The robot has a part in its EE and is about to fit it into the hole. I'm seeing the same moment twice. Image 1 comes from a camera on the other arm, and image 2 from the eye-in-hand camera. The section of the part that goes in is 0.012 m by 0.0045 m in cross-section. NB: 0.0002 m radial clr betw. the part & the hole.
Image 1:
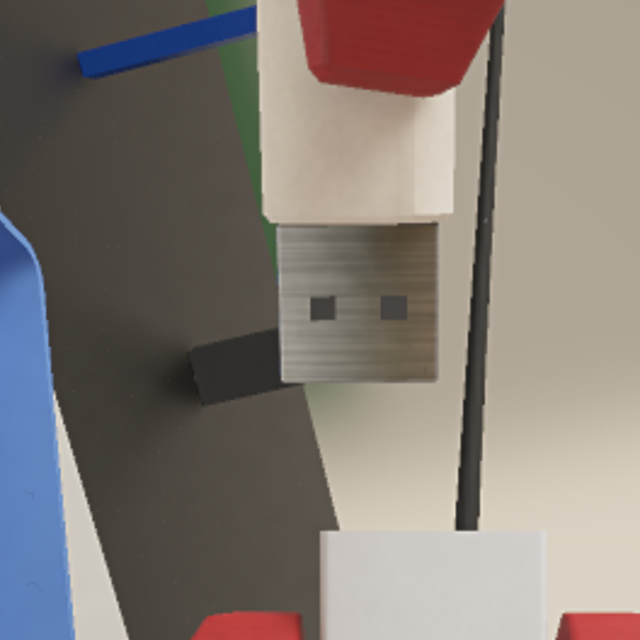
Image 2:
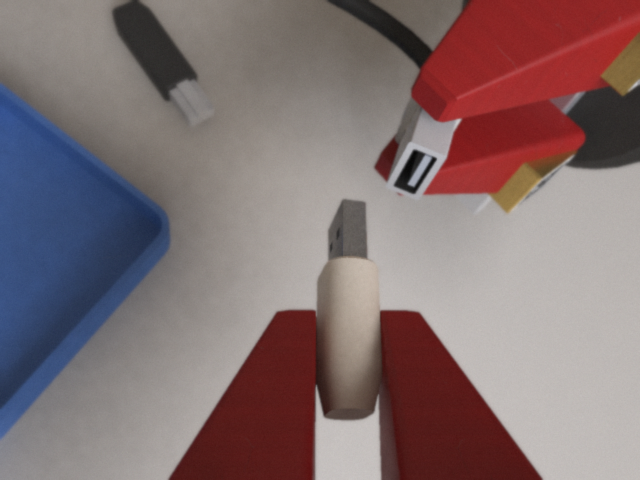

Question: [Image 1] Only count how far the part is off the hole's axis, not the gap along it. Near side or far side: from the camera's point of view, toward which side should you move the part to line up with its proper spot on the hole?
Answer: Near side
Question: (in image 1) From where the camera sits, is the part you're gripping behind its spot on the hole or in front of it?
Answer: Behind
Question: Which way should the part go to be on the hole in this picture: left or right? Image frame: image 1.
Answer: right
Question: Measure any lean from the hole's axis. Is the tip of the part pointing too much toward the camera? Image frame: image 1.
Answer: No
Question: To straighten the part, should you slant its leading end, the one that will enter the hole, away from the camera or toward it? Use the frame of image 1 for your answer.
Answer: toward
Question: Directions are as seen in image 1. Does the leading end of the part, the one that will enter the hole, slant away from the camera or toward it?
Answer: away
